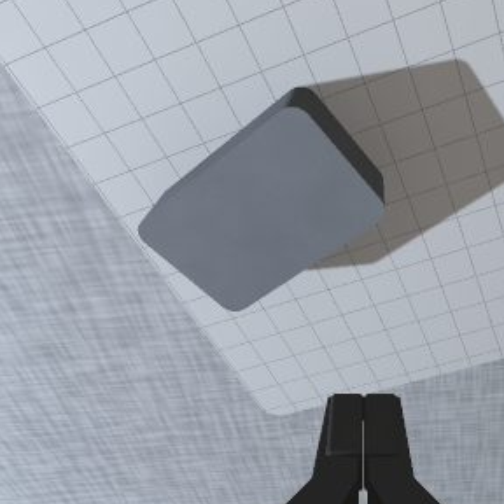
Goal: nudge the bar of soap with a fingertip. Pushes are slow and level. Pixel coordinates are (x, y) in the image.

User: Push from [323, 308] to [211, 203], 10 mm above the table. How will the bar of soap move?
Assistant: It slides, and turns clockwise by about 45° (seen from above).
